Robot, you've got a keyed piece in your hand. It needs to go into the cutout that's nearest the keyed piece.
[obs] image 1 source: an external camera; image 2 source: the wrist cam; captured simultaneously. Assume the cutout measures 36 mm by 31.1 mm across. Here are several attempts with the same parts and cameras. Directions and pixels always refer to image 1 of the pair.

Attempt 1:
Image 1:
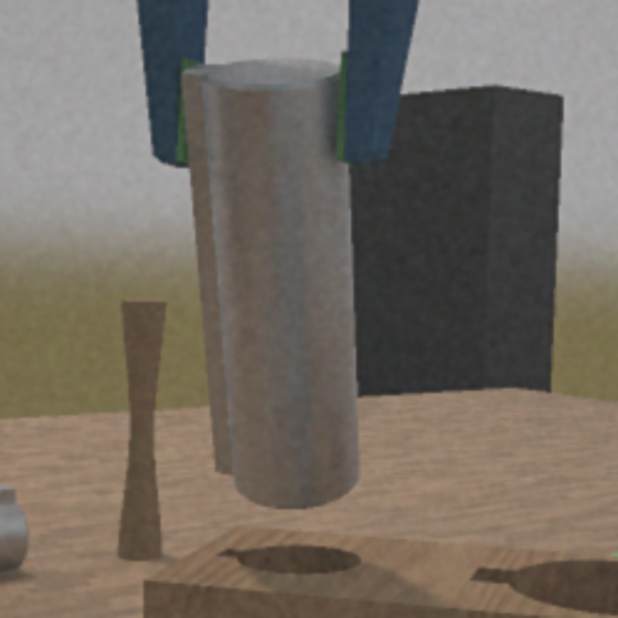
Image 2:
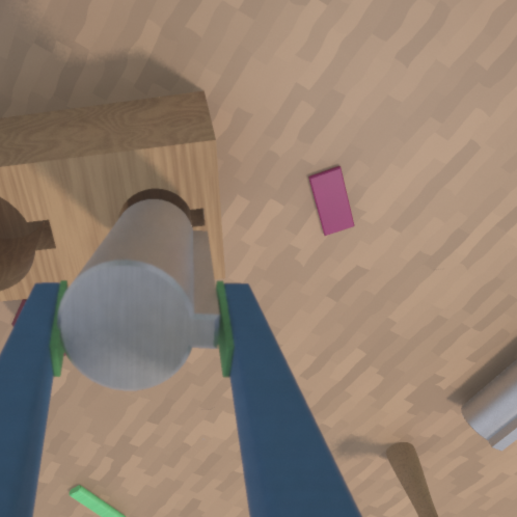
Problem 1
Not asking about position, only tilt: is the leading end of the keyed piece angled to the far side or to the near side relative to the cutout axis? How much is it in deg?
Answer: 18 degrees to the far side
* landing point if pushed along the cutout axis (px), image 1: (295, 562)
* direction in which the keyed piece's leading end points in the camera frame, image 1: [0.02, 0.91, 0.41]
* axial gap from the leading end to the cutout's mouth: 20.5 mm

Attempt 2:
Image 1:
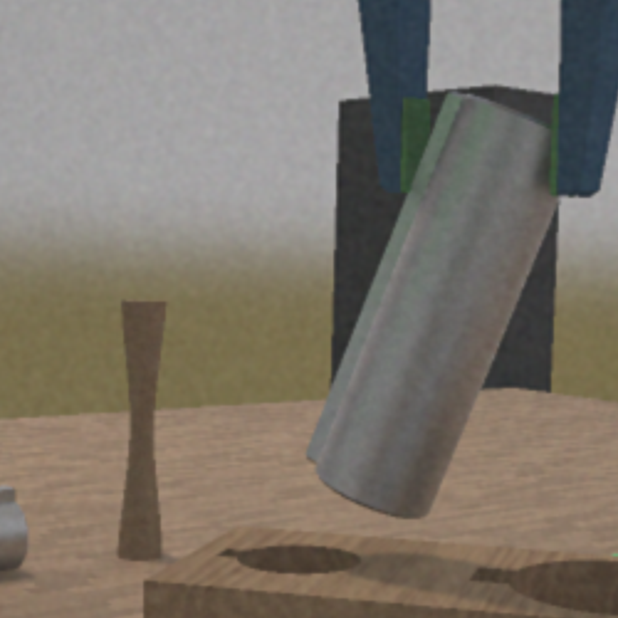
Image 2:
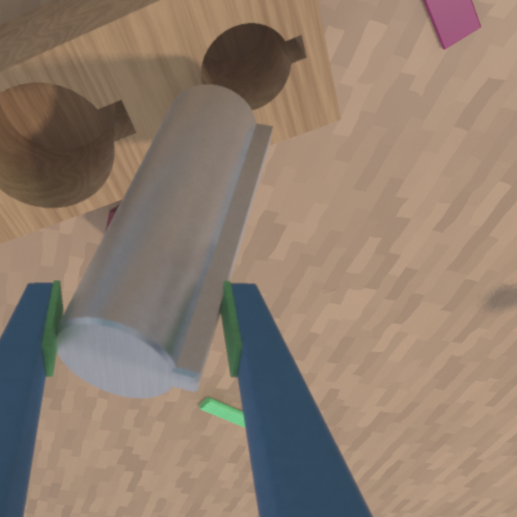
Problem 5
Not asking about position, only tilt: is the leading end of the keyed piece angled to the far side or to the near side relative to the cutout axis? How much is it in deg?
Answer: 5 degrees to the far side
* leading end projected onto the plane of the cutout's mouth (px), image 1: (368, 558)
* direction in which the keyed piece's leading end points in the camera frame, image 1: [-0.37, 0.92, 0.16]
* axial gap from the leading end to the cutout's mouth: 16.6 mm
